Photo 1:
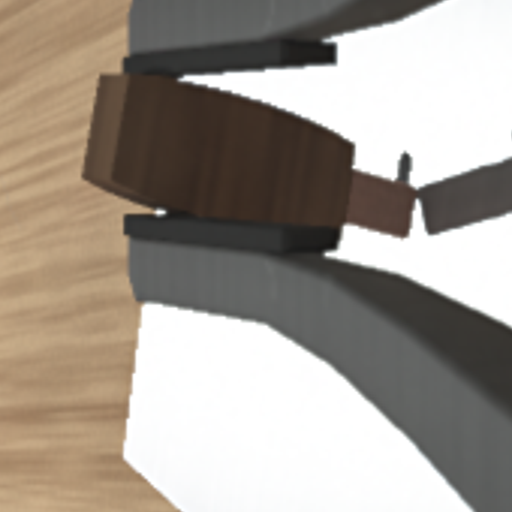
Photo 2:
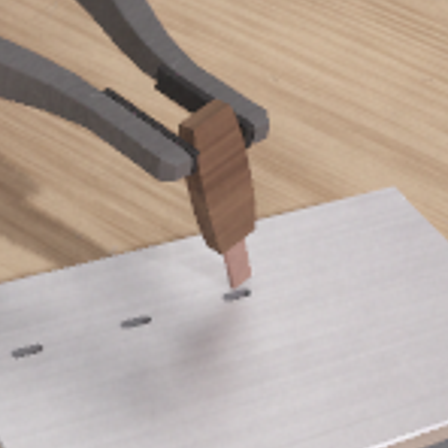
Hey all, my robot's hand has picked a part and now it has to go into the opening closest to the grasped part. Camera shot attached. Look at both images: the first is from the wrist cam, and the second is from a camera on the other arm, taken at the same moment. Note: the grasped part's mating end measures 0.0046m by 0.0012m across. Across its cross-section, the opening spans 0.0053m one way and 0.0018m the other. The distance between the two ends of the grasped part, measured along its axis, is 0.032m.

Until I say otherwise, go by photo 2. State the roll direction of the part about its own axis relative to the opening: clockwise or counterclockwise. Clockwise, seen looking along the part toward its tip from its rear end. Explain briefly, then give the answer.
Across its tip, its midline runs from (231, 288) to (251, 273)
Matched to the opening, that would run from (229, 286) to (253, 274)
So it's rolled about 15° counterclockwise
So: counterclockwise

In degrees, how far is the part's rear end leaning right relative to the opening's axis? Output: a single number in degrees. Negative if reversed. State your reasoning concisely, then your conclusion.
Tip at (241, 280)
30 mm back along its center line: (207, 127)
If it were straight, that would be at (267, 125)
The difference has a component of 59.0 px left
At about 6.75 px/mm, that's 59.0 / 6.75 = 8.7 mm
Its rear end leans asin(8.7 / 30) = 17° that way, so its tip points right
So: -17

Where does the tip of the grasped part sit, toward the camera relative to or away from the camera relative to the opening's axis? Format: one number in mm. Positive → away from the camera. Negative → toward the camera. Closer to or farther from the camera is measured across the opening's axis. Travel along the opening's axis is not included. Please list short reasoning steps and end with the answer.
Photo 2: tip at (241, 280), opening at (236, 295)
Photo 1: tip at (408, 212), opening at (402, 182)
Let g be the gap along the axis, d the offset away from photo 2's camera, and s the offset to the right in photo 2
s ≈ 0.3 mm
In photo 2 it looks 2.4 mm out along the axis: 0.77 g + 0.64 d = 2.4
In photo 1 it looks -0.4 mm out along the axis: 0.79 g - 0.37 d + 0.49 s = -0.4
Solving: g = 0.7 mm, d = 2.9 mm
So: +2.9
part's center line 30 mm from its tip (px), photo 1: (130, 133)
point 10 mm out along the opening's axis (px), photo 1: (297, 183)
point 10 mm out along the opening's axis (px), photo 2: (245, 246)
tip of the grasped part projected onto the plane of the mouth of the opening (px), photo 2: (240, 283)
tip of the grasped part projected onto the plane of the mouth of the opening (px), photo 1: (415, 212)
